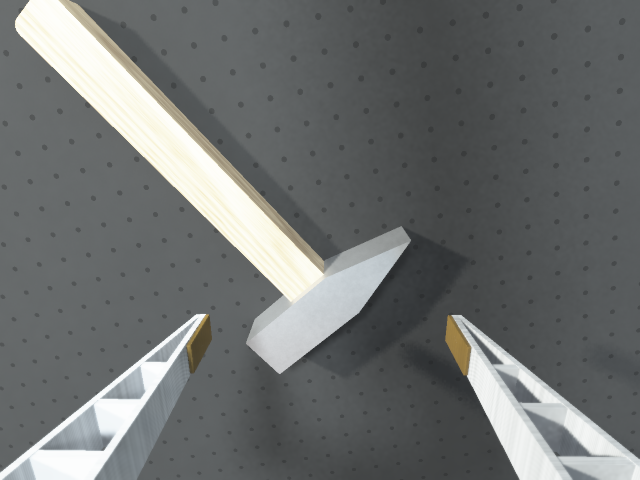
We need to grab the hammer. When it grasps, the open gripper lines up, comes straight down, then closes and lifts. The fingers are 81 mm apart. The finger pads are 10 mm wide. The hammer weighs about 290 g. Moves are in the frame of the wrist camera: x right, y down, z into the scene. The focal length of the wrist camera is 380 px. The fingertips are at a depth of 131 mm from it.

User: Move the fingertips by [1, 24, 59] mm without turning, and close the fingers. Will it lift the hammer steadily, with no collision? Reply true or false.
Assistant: false

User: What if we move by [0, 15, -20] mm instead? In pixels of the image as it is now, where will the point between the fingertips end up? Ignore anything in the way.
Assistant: [329, 395]

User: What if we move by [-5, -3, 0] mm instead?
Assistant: [313, 319]

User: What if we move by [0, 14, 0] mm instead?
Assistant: [327, 368]

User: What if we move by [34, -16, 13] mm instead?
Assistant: [416, 277]

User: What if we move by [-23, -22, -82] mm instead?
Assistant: [157, 300]

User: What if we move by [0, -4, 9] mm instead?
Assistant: [327, 311]

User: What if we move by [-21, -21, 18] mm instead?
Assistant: [272, 262]

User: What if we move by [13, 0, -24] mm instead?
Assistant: [374, 346]
